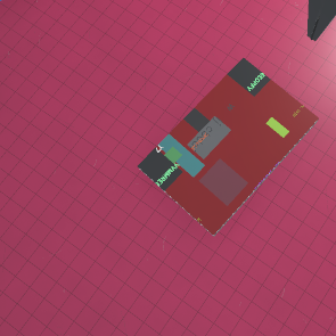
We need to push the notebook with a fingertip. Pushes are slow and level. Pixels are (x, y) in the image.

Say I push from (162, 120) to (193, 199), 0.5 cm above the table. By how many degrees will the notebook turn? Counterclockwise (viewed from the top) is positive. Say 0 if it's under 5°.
35

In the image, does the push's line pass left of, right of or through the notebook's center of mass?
Left of it

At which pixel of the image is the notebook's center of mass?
(229, 144)

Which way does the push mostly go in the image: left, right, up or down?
down
